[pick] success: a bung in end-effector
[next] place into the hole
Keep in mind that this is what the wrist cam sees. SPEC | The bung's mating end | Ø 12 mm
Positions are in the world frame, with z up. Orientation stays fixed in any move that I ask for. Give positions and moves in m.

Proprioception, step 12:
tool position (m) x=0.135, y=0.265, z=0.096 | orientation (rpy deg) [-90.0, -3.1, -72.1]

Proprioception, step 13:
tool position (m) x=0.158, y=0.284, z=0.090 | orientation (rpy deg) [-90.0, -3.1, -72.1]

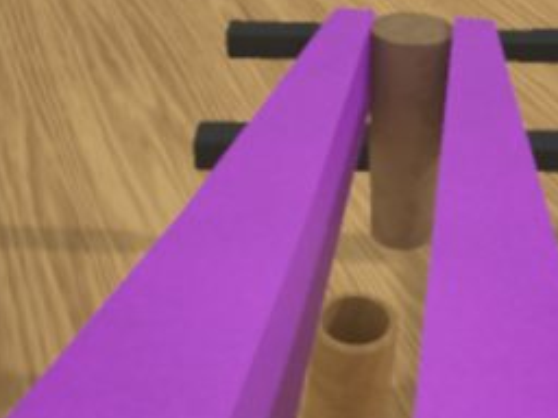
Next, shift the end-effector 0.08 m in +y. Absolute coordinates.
x=0.158, y=0.364, z=0.090
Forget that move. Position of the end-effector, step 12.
x=0.135, y=0.265, z=0.096
